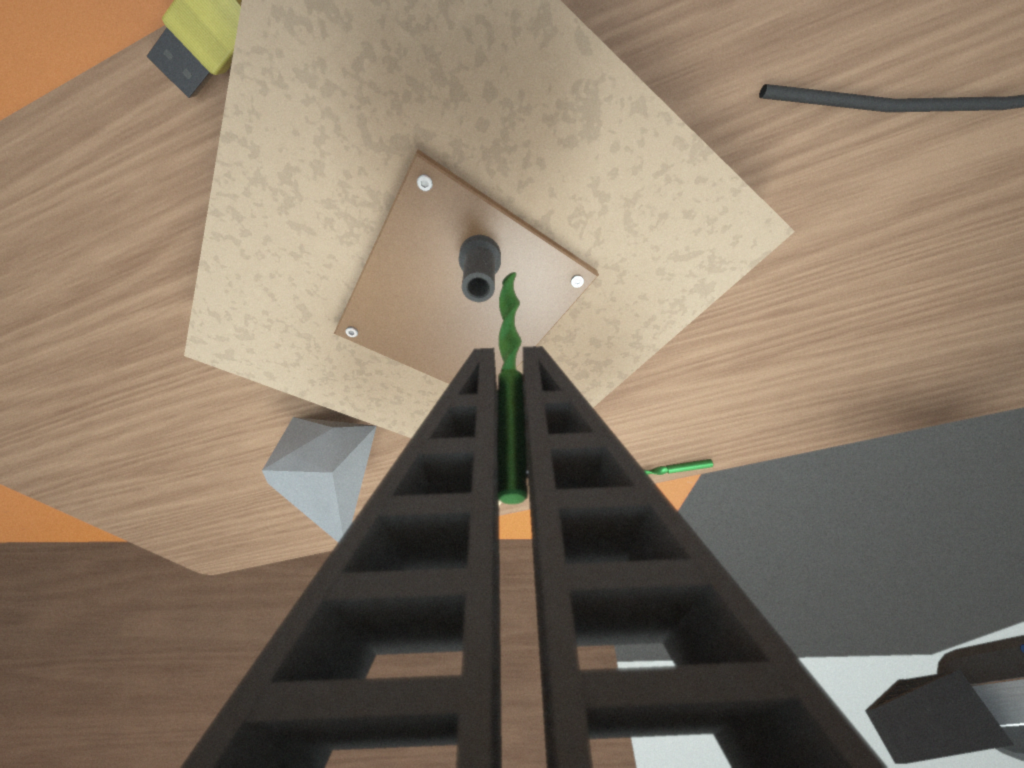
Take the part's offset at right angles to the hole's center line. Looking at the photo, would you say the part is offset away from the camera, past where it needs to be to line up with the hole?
No

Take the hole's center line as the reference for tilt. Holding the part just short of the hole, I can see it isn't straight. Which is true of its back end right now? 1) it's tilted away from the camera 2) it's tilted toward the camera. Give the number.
1

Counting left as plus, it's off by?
-8.8 mm

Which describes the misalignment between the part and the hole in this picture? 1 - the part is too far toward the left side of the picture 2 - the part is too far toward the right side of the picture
2

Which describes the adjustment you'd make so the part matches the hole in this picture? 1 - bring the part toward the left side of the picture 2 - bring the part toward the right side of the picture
1
